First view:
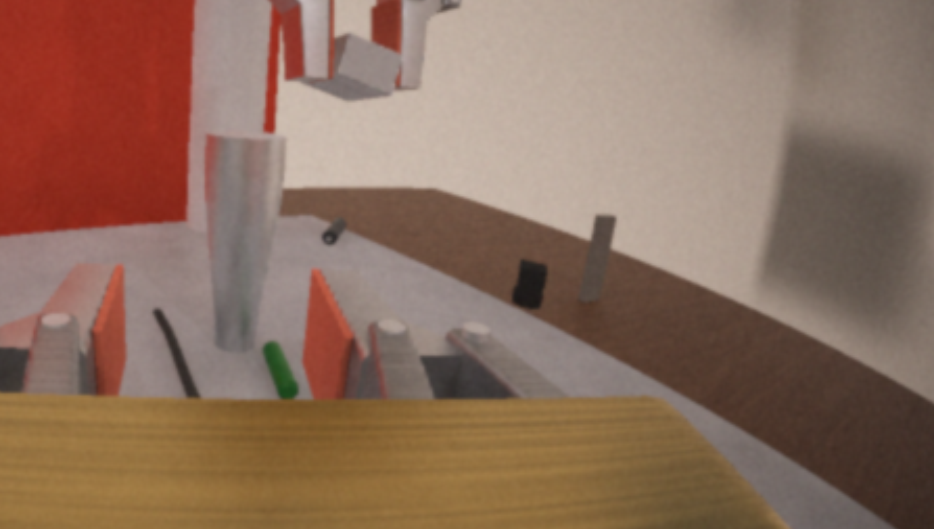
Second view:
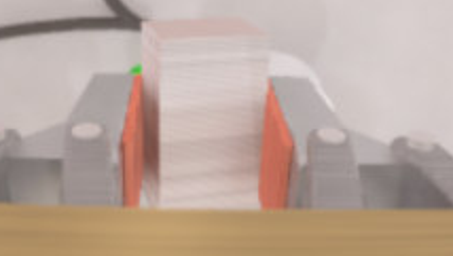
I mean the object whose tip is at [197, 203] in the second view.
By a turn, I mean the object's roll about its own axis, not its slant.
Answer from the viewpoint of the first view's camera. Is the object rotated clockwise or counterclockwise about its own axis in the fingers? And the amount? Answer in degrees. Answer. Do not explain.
16.1° clockwise

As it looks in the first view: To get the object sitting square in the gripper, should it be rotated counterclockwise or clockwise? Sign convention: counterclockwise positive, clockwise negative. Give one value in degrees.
16.1

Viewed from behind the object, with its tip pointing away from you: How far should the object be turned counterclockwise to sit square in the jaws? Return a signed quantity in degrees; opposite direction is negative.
-16.1
